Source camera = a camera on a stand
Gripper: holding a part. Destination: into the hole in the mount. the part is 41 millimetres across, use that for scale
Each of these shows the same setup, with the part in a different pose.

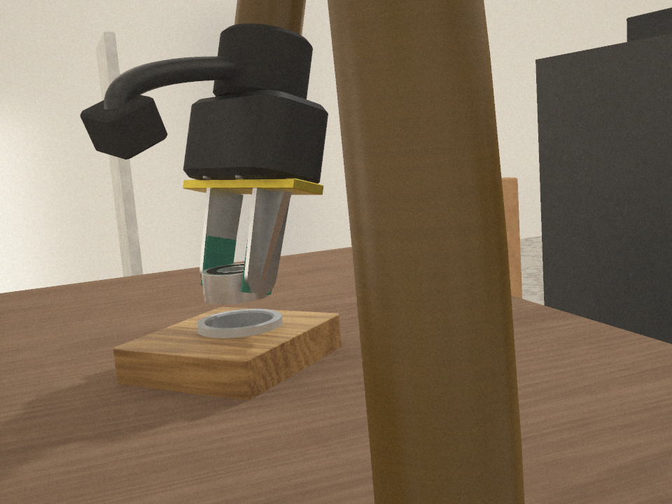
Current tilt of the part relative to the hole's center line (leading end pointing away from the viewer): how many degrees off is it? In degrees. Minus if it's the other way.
0.0
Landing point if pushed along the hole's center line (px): [239, 318]
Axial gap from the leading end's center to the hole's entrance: 14.3 mm

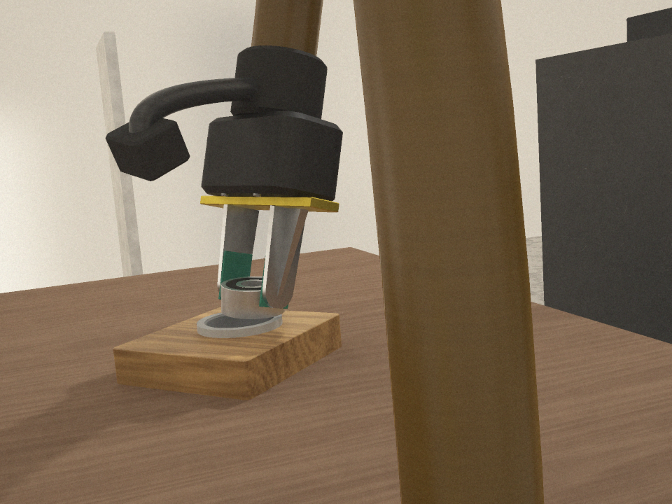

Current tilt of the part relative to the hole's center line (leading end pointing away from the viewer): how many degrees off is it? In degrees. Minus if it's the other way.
3.0
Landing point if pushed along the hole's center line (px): [253, 313]
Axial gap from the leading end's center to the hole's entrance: 2.1 mm

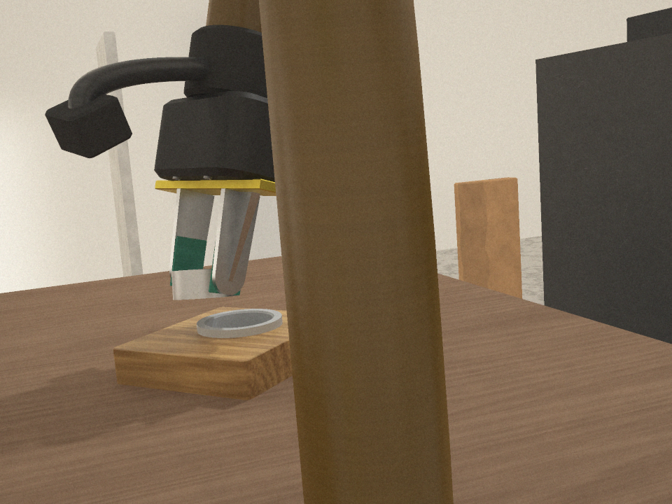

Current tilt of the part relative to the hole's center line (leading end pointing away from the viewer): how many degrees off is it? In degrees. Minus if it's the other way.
-10.2
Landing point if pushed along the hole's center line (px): [208, 321]
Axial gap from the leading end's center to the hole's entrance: 15.3 mm

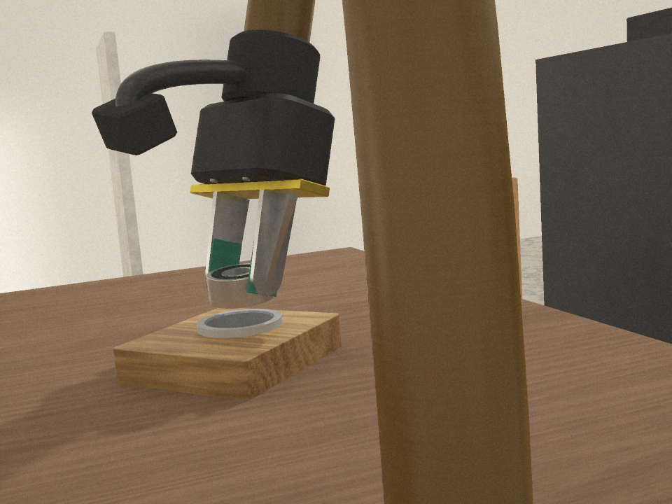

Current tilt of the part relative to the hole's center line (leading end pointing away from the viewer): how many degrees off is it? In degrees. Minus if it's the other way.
4.1
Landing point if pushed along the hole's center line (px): [244, 317]
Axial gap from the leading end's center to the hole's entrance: 12.3 mm
